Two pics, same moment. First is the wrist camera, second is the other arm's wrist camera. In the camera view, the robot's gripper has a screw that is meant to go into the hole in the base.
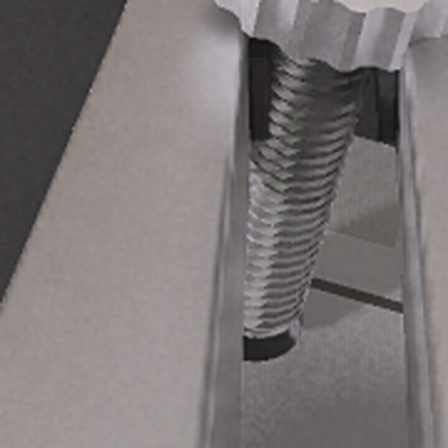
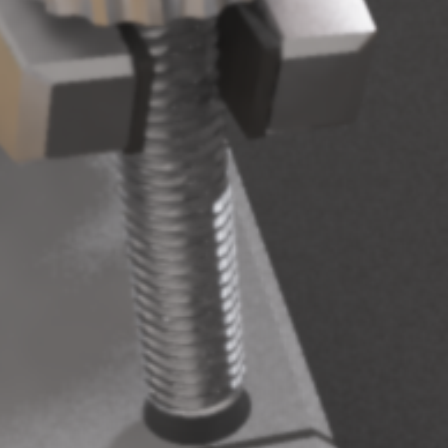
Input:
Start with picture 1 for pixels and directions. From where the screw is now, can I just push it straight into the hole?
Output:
Yes. It's lined up and straight, so slide it straight in.
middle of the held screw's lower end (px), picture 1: [255, 299]
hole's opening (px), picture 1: [251, 316]
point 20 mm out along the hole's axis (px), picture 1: [292, 157]
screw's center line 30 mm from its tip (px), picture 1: [321, 41]
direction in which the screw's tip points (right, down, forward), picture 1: [-0.18, 0.75, 0.64]
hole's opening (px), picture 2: [196, 408]
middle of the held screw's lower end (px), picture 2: [195, 384]
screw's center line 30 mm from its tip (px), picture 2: [160, 44]
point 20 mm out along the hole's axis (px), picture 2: [175, 198]
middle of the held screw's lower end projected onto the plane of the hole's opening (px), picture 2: [197, 407]
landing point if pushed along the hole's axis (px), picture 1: [251, 316]
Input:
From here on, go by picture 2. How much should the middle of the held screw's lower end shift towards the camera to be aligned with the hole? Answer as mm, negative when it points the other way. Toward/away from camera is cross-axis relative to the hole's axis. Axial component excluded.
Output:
0.0
